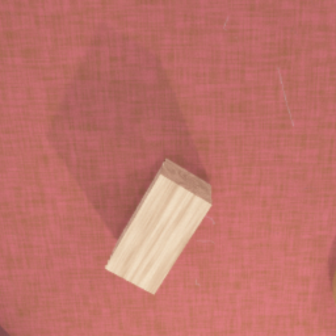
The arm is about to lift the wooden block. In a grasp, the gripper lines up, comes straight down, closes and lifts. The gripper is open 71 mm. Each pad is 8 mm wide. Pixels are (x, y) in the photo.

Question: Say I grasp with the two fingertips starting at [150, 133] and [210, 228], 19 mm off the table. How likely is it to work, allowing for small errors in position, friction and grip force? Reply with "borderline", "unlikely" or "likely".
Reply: borderline
